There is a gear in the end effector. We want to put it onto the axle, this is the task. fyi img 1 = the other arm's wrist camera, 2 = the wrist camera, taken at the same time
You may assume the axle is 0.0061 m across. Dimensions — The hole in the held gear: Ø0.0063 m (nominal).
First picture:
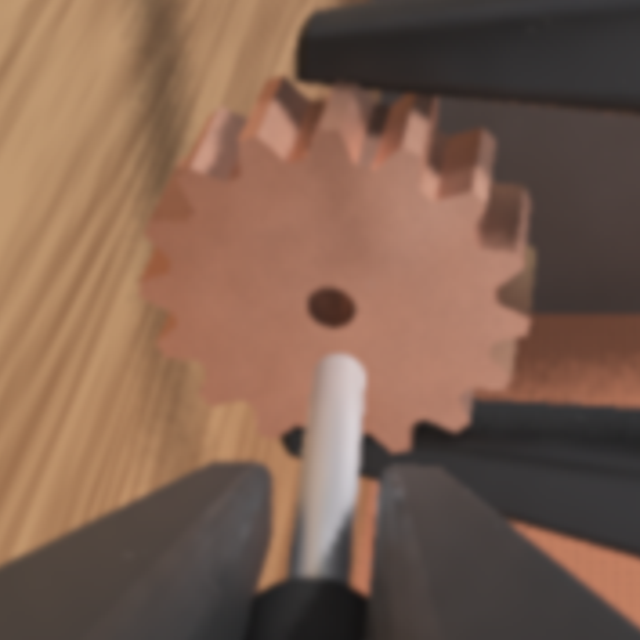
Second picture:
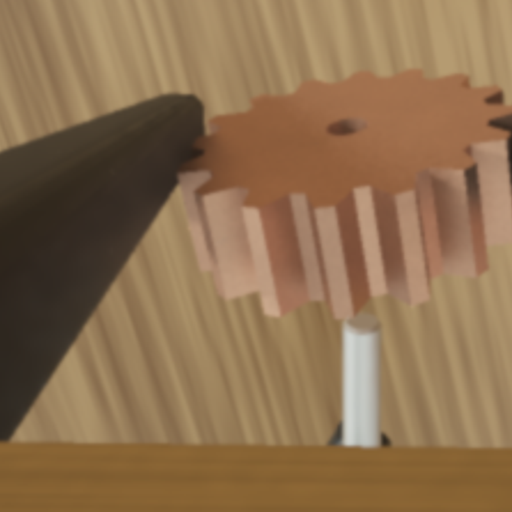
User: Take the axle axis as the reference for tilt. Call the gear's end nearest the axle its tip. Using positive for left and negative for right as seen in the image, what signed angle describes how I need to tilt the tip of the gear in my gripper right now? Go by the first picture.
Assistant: -6°
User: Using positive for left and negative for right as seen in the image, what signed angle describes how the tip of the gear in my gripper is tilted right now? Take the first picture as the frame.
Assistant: 6°
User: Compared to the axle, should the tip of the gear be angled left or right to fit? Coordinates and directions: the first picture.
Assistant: Right.
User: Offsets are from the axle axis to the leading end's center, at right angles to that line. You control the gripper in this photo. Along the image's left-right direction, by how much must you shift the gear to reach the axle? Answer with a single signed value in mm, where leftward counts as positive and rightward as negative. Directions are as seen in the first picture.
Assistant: -1.8 mm
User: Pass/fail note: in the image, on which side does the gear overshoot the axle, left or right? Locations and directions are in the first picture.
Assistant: Left
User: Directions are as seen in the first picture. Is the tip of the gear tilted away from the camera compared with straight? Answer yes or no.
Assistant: yes
